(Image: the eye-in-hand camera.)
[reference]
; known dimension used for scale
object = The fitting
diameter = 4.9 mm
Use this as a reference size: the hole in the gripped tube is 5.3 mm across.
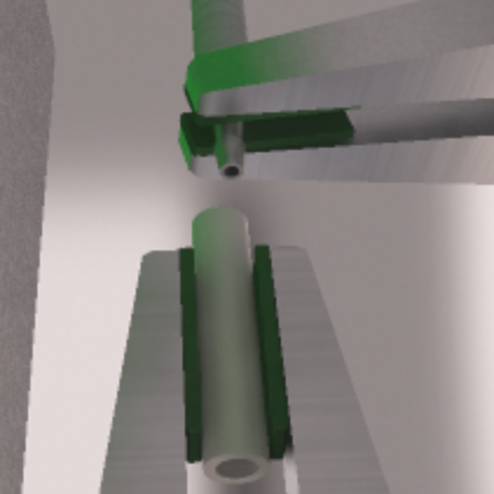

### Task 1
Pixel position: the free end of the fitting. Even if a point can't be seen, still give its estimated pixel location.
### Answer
(231, 171)
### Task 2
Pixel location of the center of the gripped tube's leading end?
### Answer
(219, 223)
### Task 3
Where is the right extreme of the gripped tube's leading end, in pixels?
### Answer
(247, 221)
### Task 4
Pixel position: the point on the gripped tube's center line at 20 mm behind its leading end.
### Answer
(227, 337)
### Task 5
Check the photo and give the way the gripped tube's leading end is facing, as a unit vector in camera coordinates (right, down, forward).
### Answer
[-0.03, -0.78, 0.62]
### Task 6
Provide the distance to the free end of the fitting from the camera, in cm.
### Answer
15.1 cm
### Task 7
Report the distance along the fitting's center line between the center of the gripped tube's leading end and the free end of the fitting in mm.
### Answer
10.4 mm
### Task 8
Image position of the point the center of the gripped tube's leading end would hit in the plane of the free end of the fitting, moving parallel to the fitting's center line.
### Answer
(215, 171)
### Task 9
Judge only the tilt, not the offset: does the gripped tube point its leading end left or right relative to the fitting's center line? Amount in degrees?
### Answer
0°
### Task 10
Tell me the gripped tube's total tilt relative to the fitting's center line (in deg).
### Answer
0
